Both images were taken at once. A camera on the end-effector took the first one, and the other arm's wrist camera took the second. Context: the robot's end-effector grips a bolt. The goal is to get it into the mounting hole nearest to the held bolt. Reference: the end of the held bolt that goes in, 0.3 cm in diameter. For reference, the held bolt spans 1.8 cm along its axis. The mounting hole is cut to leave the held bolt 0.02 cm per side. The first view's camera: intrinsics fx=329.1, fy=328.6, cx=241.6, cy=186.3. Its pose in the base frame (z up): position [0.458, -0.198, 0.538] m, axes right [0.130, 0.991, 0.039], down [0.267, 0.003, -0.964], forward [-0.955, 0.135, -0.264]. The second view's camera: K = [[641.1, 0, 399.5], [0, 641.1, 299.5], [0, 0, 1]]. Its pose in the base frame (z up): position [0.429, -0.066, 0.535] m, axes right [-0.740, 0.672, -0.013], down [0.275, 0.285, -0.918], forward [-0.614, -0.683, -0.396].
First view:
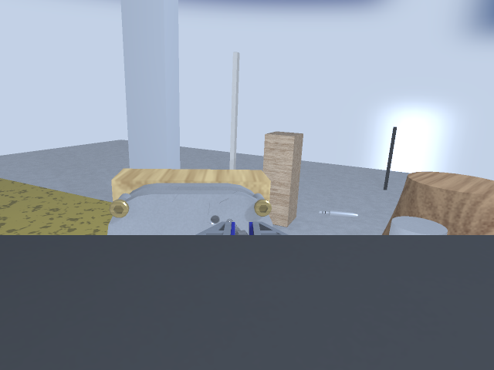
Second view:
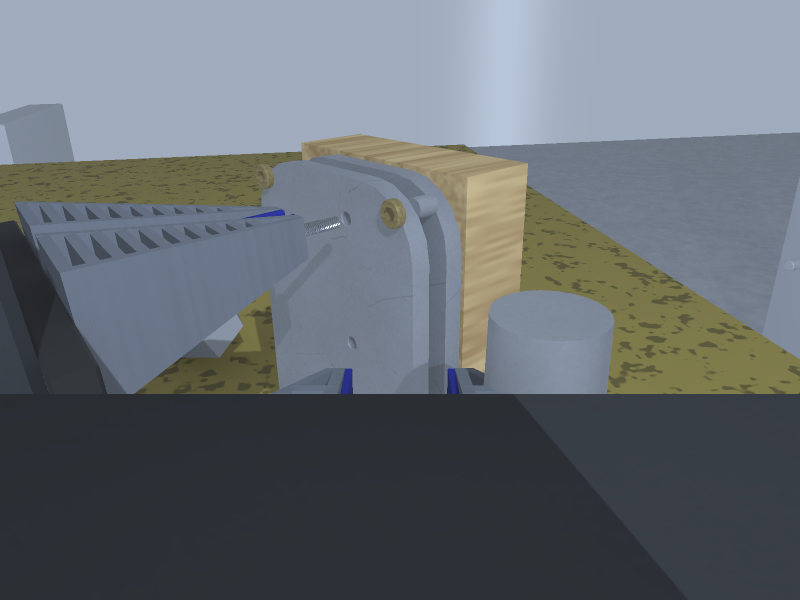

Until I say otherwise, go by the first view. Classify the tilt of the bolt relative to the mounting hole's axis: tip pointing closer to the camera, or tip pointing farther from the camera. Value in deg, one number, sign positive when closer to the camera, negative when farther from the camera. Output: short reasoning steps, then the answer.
Tip at (229, 222)
10 mm back along its center line: (236, 230)
If it were straight, that would be at (231, 232)
The difference has a component of 0.6 px closer to the camera
At about 2.61 px/mm, that's 0.6 / 2.61 = 0.2 mm
Its back end leans asin(0.2 / 10) = 1° that way, so its tip points farther from the camera
So: -1
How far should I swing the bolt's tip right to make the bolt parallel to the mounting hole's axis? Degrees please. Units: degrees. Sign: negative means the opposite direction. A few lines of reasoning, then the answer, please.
Tip at (229, 222)
10 mm back along its center line: (236, 230)
If it were straight, that would be at (231, 232)
The difference has a component of 4.6 px right
At about 2.84 px/mm, that's 4.6 / 2.84 = 1.6 mm
Its back end leans asin(1.6 / 10) = 9° that way, so its tip points left
So: 9
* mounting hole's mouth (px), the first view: (215, 219)
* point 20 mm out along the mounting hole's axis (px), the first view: (218, 241)
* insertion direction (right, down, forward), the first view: [-0.13, -0.27, 0.95]
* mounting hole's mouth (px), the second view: (345, 218)
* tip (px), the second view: (336, 222)
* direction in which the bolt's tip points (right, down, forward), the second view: [0.63, -0.26, 0.73]
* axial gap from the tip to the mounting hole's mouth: 6.6 mm
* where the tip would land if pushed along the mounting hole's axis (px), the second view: (358, 216)
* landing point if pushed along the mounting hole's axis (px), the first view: (227, 216)
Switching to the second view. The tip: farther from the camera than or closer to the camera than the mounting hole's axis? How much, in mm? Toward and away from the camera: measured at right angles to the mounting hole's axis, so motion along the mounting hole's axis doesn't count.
closer, 5.3 mm
